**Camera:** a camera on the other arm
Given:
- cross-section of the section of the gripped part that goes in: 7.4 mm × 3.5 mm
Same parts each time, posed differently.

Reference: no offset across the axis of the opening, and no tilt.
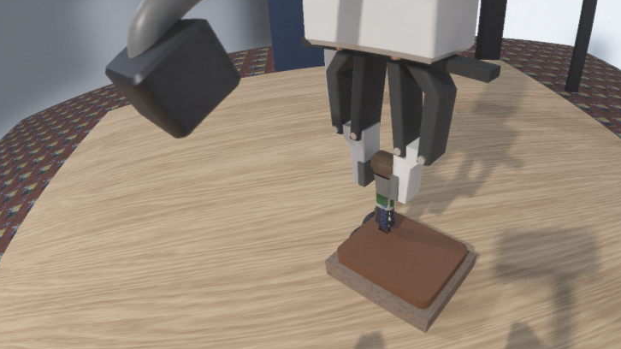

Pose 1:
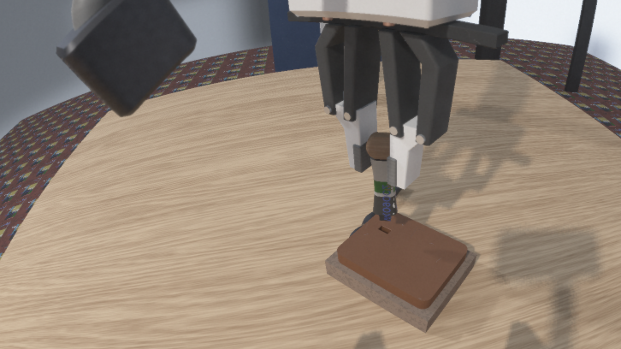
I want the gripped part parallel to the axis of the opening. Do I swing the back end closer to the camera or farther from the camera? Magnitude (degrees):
closer, 1°
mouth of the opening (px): (384, 229)

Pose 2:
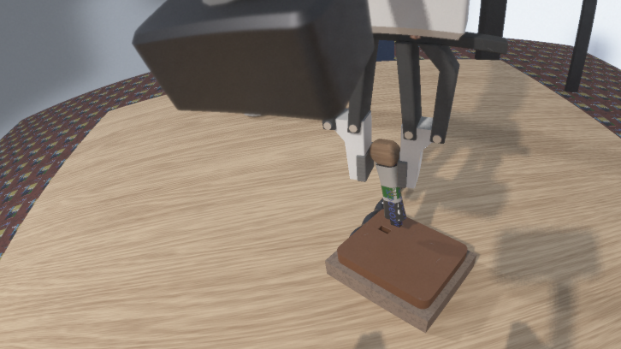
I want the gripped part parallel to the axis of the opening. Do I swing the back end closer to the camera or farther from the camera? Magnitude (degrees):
closer, 6°
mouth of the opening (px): (384, 229)

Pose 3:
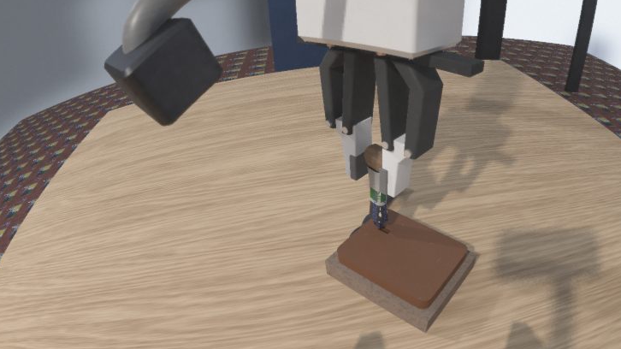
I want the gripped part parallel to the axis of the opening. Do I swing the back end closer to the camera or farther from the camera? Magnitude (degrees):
closer, 5°
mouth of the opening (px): (384, 229)

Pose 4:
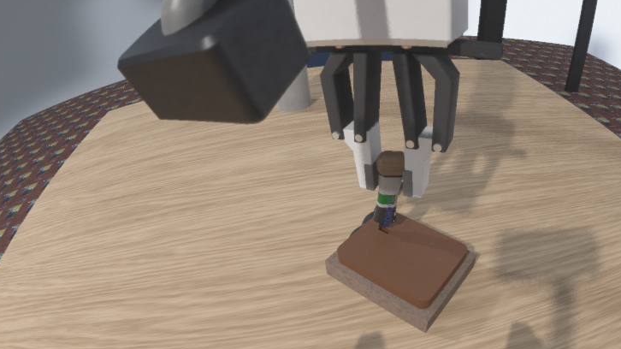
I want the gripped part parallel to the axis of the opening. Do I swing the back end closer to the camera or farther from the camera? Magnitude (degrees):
farther, 4°
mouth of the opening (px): (384, 229)

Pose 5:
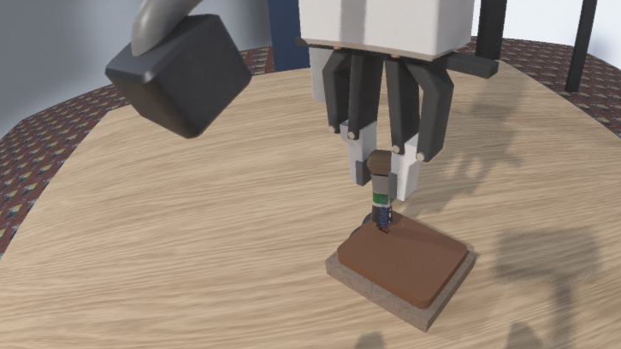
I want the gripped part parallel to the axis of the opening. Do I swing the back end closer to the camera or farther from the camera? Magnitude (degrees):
farther, 1°
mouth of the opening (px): (384, 229)

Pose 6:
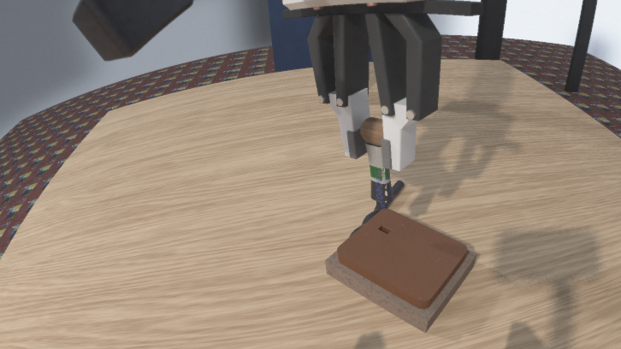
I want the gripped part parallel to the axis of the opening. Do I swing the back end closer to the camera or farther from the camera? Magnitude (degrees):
closer, 3°
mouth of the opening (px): (384, 229)

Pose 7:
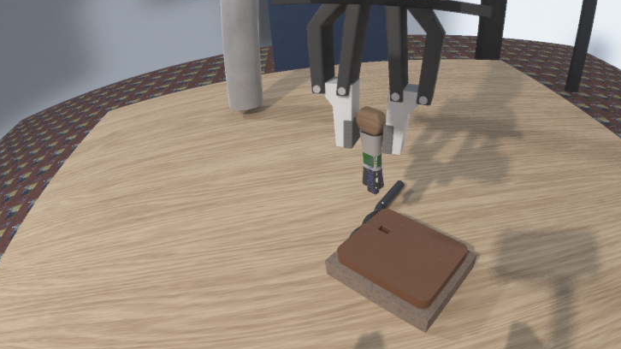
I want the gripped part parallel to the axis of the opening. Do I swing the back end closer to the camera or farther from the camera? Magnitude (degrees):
farther, 1°
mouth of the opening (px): (384, 229)
